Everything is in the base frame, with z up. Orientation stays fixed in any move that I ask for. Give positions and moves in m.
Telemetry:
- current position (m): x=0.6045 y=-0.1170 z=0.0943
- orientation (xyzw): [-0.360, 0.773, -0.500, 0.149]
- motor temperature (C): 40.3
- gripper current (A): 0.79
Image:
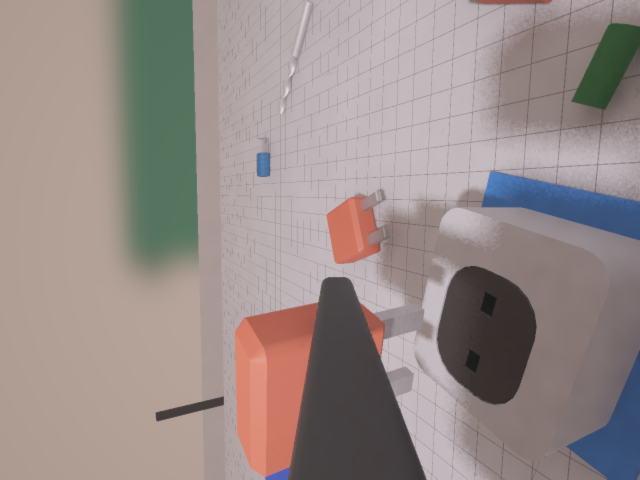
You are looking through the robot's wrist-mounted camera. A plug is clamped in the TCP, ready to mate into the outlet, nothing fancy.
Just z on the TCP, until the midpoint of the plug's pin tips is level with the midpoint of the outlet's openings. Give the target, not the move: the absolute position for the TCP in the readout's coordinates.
x=0.6045 y=-0.1170 z=0.0646
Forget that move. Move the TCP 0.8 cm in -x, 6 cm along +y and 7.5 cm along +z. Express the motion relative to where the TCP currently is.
x=-0.0080 y=0.0600 z=0.0750
